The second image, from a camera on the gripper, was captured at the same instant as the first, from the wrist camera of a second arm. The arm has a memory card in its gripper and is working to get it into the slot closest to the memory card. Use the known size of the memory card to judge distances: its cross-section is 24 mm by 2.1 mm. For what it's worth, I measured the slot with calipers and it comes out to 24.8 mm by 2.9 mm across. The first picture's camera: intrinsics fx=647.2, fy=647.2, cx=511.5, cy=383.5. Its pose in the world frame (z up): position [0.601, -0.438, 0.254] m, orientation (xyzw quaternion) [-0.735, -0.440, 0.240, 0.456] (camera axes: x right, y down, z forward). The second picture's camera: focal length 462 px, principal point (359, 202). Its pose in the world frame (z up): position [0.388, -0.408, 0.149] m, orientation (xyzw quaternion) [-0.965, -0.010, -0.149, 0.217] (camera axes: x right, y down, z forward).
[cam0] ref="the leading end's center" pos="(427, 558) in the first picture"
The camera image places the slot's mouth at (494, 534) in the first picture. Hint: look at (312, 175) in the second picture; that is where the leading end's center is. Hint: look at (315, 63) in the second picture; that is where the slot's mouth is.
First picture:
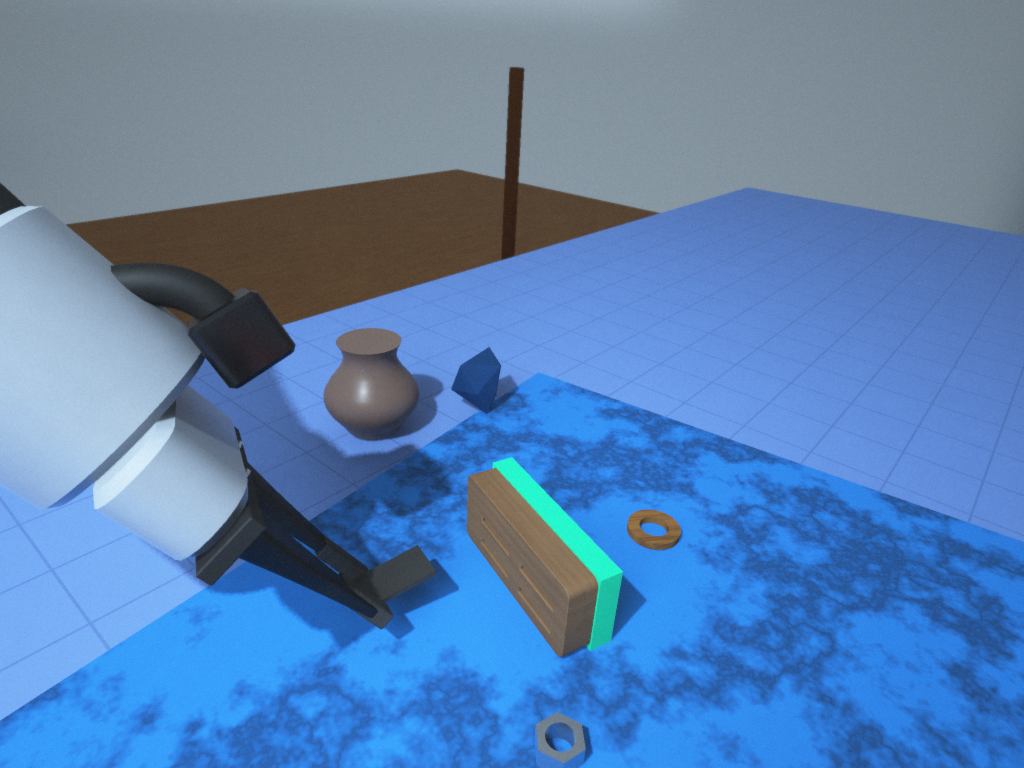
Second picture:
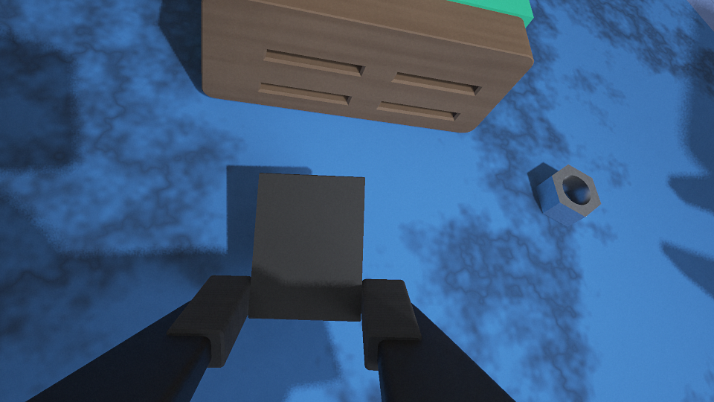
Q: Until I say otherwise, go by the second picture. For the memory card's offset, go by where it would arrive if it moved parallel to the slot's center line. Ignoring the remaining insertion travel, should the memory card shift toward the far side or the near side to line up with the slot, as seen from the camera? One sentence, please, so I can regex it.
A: It should shift toward the near side.
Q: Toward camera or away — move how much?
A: 1 mm toward the camera.
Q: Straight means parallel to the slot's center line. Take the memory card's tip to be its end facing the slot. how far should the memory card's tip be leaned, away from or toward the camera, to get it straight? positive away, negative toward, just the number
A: +14°
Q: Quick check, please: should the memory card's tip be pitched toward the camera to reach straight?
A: No
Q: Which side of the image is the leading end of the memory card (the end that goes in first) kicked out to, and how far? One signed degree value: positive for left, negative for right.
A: -3°
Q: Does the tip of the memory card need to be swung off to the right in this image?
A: No.
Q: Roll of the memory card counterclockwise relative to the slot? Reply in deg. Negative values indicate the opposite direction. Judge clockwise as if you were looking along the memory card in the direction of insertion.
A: 15
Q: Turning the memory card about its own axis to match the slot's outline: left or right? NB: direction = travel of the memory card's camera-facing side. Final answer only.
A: Right
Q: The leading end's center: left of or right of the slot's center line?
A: Left
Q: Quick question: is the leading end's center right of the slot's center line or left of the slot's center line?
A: Left
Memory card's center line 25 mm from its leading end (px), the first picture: (372, 588)
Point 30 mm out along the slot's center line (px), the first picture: (432, 556)
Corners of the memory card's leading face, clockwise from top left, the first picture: (417, 544), (435, 569), (437, 573), (419, 548)
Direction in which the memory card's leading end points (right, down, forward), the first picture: [0.85, -0.40, 0.33]
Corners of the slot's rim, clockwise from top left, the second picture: (266, 50), (362, 67), (359, 74), (265, 59)
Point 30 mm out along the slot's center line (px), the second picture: (315, 165)
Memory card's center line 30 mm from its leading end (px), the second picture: (305, 310)
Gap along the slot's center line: 32 mm
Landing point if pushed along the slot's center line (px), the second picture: (312, 65)
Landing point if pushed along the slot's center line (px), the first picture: (494, 535)
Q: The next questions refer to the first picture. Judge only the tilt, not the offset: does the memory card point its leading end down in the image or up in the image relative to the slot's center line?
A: Up
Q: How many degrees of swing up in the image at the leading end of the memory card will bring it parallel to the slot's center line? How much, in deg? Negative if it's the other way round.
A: -10
